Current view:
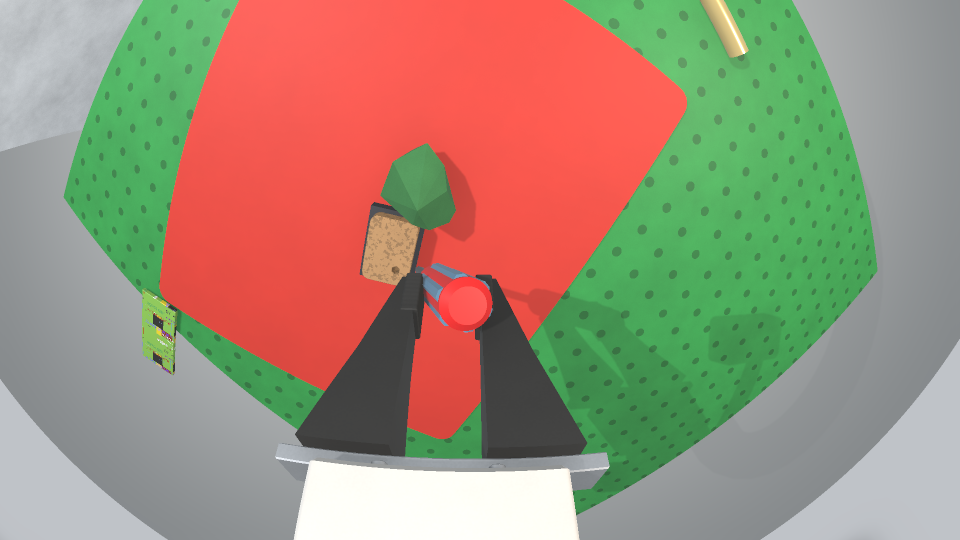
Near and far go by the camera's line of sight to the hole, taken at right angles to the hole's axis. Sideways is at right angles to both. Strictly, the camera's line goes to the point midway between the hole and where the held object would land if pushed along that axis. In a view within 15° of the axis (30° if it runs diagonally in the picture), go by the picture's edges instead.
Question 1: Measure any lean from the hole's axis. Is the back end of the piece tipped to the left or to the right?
right
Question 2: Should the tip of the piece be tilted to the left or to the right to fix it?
The tip should be tilted to the right.
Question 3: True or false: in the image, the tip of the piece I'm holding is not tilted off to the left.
False
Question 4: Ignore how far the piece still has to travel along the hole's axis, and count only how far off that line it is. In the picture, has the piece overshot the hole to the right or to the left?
It has overshot to the right.
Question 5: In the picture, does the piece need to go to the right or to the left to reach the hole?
It needs to go to the left.
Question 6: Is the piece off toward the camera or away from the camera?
toward the camera
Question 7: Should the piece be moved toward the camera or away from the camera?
away from the camera
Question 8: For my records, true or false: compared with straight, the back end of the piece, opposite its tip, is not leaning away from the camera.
True
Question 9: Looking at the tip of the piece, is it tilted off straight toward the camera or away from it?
Away
